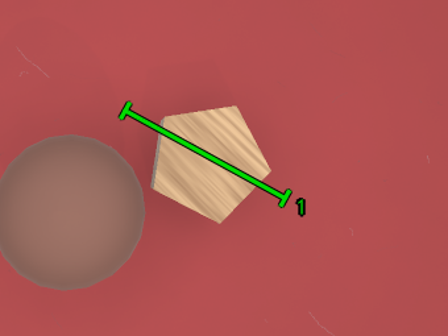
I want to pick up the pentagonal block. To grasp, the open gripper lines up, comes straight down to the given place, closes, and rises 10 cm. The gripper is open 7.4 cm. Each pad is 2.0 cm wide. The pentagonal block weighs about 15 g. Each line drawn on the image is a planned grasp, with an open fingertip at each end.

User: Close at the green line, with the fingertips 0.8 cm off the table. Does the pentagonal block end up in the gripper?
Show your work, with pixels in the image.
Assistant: Open fingertips: (125, 110) and (285, 198)
Way in: clear.
The fingers overlap it by 1.0 cm from their tips.
Width at the pads: 4.5 cm
Once gripped, the pads press on it head-on.
Weight: about 15 g
Center of mass: (205, 161), 0.3 cm horizontally from the middle of where it's gripped
The pads can hold that.
Answer: Yes
